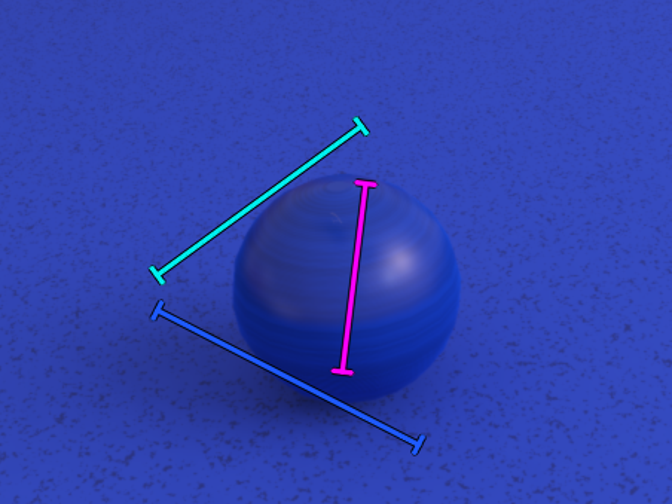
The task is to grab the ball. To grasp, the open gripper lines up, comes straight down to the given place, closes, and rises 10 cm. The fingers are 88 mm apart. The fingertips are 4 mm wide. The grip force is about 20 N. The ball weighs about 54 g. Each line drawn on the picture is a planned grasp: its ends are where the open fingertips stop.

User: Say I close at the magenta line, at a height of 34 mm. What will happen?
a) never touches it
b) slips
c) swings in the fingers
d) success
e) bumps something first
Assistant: d
